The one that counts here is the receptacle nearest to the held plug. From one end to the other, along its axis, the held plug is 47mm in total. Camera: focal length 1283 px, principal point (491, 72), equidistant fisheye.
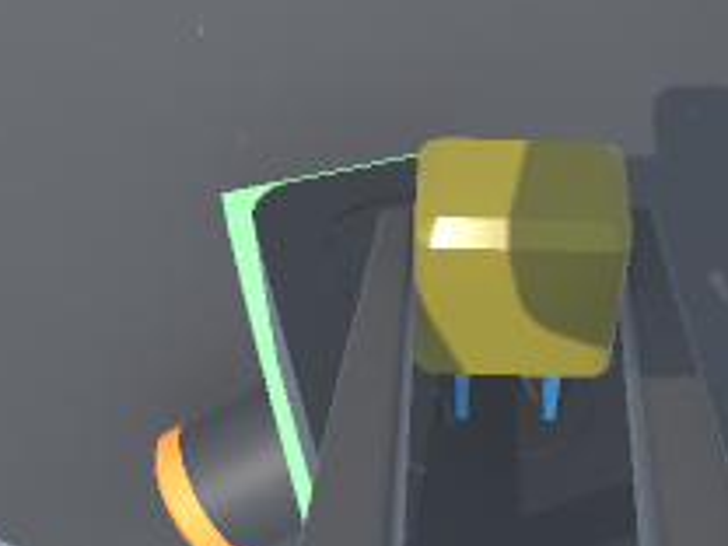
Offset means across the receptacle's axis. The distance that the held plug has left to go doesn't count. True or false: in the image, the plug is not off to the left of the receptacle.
True
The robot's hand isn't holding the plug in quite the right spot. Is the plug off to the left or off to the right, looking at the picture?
It's off to the right.
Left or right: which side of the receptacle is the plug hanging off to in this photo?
right
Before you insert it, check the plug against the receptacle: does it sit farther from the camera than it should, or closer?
Closer
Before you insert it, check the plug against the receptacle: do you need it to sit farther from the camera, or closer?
Farther
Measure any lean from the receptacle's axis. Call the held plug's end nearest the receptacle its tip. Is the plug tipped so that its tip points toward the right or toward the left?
Its tip points toward the left.
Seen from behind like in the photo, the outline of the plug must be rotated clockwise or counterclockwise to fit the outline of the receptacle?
counterclockwise
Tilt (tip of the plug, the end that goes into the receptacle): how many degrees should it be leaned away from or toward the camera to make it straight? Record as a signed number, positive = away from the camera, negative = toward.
-2°
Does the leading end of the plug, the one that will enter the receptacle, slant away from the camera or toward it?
away
